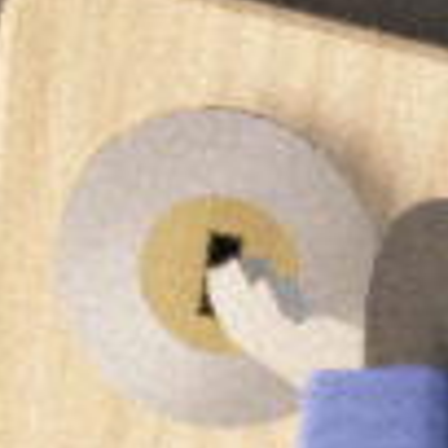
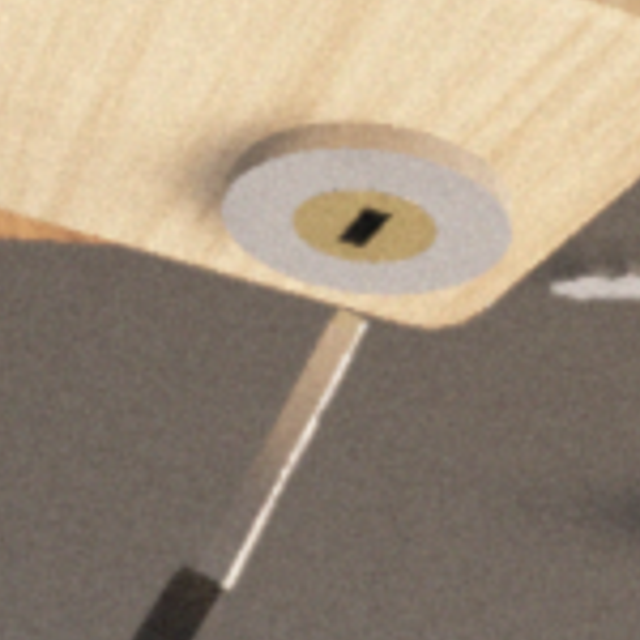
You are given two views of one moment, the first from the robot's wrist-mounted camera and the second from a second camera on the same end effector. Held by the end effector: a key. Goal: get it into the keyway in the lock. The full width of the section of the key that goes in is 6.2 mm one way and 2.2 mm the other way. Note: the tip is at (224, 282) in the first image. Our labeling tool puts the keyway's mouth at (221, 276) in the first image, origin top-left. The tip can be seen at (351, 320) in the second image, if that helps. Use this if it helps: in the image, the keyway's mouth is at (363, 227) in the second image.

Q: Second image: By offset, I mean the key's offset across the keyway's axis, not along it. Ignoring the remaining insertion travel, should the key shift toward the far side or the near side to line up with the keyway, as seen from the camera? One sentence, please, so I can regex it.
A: It should shift toward the near side.
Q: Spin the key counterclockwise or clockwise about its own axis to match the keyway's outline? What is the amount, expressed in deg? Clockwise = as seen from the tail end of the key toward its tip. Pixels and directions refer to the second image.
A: 14° clockwise
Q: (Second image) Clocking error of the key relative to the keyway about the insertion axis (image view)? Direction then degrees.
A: CCW 14 deg
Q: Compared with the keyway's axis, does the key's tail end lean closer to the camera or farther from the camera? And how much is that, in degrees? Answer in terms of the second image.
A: 7° closer
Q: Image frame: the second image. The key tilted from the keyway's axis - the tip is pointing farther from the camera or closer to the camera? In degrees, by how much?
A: 7° farther
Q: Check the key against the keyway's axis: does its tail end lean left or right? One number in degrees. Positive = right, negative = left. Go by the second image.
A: -19
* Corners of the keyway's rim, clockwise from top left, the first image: (209, 229), (245, 236), (232, 321), (197, 315)
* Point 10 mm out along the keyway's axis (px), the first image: (221, 300)
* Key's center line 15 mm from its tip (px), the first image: (309, 335)
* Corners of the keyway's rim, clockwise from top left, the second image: (364, 205), (394, 214), (363, 248), (334, 240)
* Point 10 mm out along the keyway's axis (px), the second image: (355, 333)
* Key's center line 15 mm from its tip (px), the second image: (273, 466)
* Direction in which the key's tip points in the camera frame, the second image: [0.50, -0.67, 0.55]
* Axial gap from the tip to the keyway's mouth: 8.4 mm
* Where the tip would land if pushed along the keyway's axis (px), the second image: (358, 232)
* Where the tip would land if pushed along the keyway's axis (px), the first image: (223, 262)
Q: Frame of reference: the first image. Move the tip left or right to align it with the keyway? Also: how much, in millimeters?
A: 0.3 mm left
